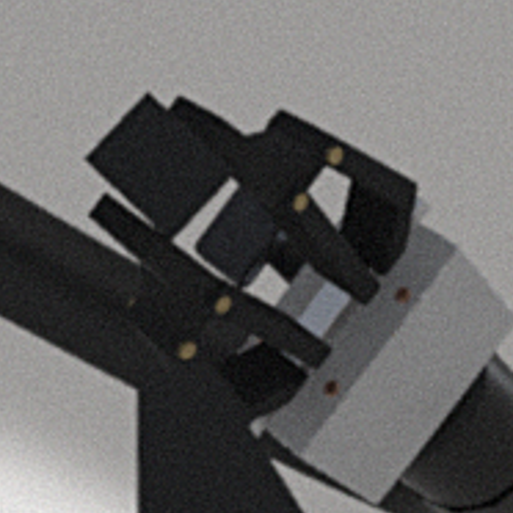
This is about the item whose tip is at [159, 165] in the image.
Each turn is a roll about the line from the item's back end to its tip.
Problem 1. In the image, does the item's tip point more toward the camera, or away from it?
toward

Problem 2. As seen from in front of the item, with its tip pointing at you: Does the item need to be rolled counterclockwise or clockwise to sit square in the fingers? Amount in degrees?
counterclockwise, 6 degrees
